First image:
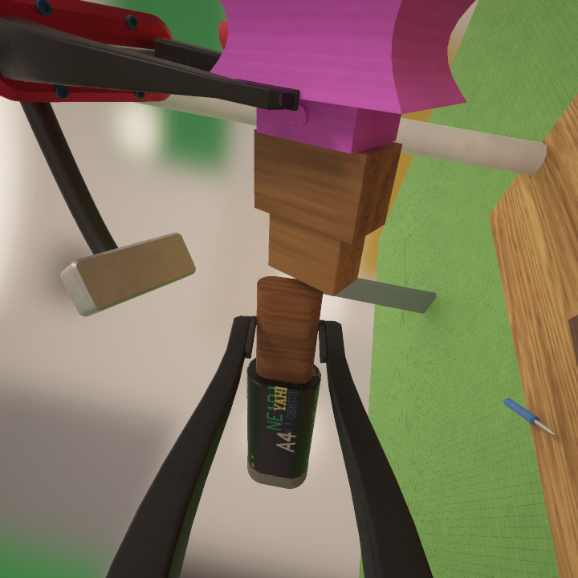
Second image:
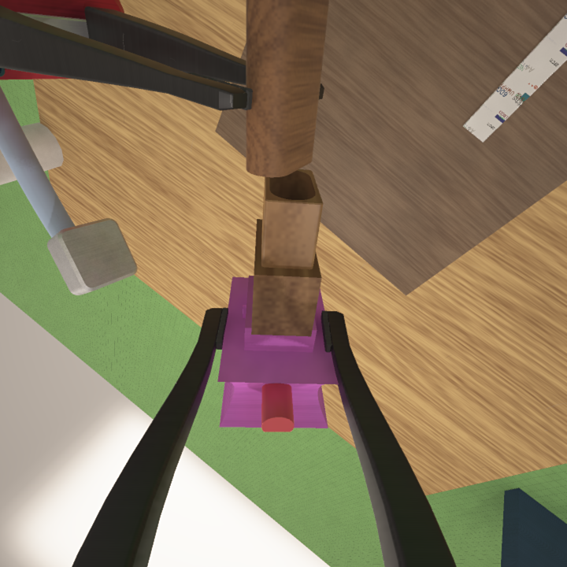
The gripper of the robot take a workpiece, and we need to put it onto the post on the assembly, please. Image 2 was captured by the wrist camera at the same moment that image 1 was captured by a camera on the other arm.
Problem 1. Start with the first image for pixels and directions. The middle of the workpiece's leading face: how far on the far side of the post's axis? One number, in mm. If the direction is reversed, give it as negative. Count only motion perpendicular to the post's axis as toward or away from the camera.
-0.6
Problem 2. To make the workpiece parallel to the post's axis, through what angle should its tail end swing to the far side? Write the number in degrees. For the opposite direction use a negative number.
1
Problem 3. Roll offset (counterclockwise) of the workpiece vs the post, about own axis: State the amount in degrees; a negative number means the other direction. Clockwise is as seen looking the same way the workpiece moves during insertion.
-31
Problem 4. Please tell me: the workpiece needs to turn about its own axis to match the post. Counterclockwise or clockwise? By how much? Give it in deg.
counterclockwise, 31°
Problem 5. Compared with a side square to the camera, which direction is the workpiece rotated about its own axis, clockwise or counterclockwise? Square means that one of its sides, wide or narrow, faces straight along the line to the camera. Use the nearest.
clockwise
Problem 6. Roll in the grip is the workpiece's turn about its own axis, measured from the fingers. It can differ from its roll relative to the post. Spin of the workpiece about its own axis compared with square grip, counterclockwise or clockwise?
clockwise
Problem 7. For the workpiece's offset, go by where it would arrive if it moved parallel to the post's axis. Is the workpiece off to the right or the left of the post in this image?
The right
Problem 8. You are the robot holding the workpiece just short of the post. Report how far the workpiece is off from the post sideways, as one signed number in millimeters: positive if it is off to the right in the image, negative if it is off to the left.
+7.3 mm
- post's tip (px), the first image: (290, 286)
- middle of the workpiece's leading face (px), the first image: (312, 271)
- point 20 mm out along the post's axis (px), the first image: (293, 235)
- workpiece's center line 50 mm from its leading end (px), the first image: (328, 113)
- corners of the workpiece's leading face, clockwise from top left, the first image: (266, 265), (294, 250), (358, 278), (333, 297)
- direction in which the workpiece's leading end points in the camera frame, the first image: [-0.05, 0.83, 0.56]
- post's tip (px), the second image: (280, 164)
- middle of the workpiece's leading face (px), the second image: (291, 183)
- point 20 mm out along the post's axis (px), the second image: (277, 232)
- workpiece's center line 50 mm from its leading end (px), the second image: (278, 312)
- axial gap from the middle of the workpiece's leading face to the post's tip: 7.1 mm
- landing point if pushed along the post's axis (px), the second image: (293, 158)
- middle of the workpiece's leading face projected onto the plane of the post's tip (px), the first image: (310, 288)
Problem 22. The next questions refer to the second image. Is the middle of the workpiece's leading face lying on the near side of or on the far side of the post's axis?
far side
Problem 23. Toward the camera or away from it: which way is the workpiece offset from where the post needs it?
Away
